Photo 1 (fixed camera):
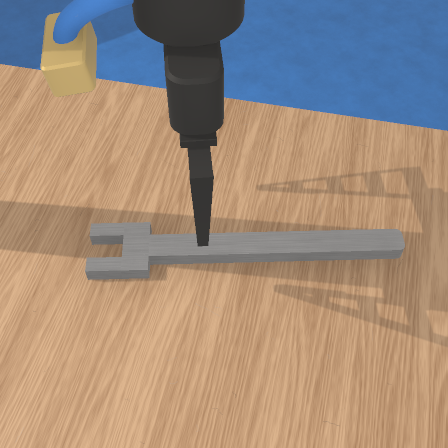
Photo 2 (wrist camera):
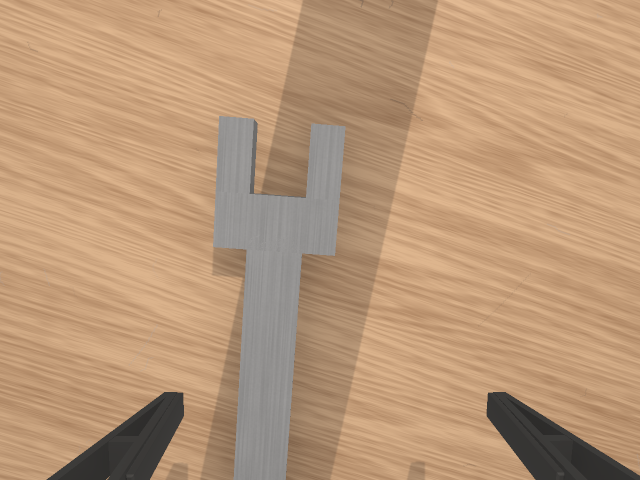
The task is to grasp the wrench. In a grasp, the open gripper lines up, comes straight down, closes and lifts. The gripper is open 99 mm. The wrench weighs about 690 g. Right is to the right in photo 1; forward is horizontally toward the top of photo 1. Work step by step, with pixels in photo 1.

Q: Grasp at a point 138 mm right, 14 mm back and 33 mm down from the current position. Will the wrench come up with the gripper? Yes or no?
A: Open fingertips: [348, 184] and [376, 278]
Their height above the table: 19 mm
Way in: clear.
Between the pads: nothing. They close 6 mm short of it.
Answer: No
